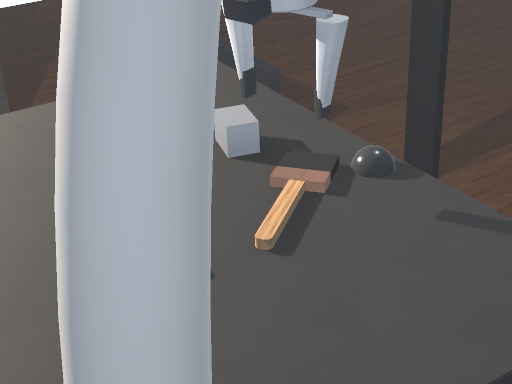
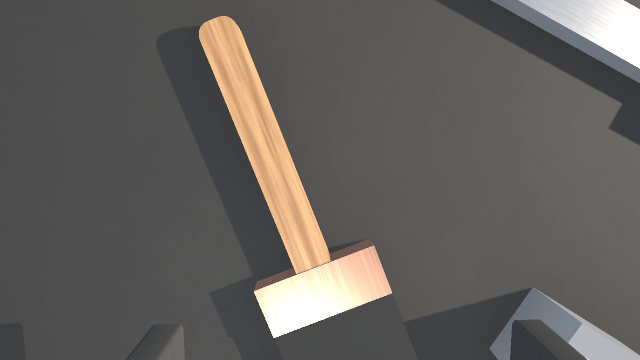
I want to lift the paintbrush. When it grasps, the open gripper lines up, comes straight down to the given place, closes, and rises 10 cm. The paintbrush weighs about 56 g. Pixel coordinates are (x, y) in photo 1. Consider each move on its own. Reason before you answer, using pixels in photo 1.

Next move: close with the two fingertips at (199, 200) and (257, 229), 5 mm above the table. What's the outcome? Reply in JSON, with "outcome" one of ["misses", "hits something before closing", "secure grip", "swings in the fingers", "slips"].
Way in: a finger hits the paintbrush at (258, 229).
Answer: {"outcome": "hits something before closing"}

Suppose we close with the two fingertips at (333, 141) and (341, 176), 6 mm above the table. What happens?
Way in: clear.
The fingers overlap it by 6 mm from their tips.
They meet a corner or a slope.
That's too steep for friction to hold.
Answer: It slips out as the fingers close.

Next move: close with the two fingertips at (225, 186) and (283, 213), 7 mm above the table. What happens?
Way in: a finger hits the paintbrush at (278, 213).
Answer: A finger hits the paintbrush on the way in.

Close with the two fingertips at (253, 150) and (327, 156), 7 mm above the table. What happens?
Way in: a finger hits the steel block at (253, 122).
Answer: A finger hits the steel block on the way in.

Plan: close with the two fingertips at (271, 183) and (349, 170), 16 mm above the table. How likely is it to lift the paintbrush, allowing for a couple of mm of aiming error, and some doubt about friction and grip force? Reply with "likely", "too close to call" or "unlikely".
Way in: clear.
Between the pads: nothing. They close 3 mm short of it.
Answer: unlikely

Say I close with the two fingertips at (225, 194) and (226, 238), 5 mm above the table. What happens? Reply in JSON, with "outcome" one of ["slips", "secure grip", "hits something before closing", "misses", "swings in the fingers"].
Way in: clear.
Between the pads: nothing. They close 23 mm to the side of it.
Answer: {"outcome": "misses"}
